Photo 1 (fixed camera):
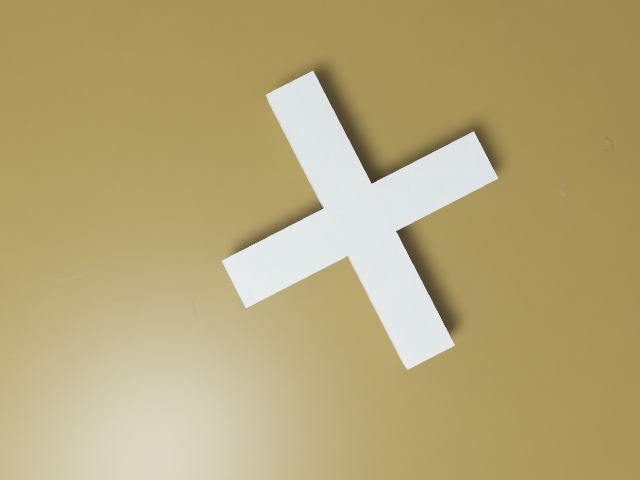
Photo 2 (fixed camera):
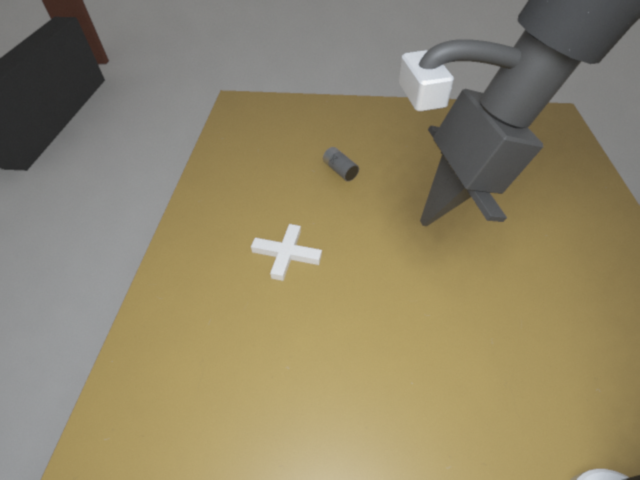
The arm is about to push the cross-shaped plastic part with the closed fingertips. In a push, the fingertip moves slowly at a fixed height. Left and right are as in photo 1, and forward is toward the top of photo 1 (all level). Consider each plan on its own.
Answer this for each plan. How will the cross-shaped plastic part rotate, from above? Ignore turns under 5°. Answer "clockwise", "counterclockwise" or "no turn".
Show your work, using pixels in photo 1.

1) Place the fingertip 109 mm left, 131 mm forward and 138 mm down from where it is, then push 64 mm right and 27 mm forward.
Center of mass: [358, 220]
Path: [174, 320] to [366, 238]
Looking along the push, its line passes 7 mm right of the center of mass.
Pushing on the right turns it counterclockwise.
Answer: counterclockwise

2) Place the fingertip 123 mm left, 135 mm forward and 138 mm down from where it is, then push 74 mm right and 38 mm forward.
Center of mass: [358, 220]
Path: [132, 306] to [354, 192]
Looking along the push, its line passes 9 mm left of the center of mass.
Pushing on the left turns it clockwise.
Answer: clockwise

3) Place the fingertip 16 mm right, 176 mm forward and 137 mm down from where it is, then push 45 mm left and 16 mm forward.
Center of mass: [358, 220]
Path: [549, 185] to [414, 136]
Looking along the push, its line passes 33 mm right of the center of mass.
Pushing on the right turns it counterclockwise.
Answer: counterclockwise
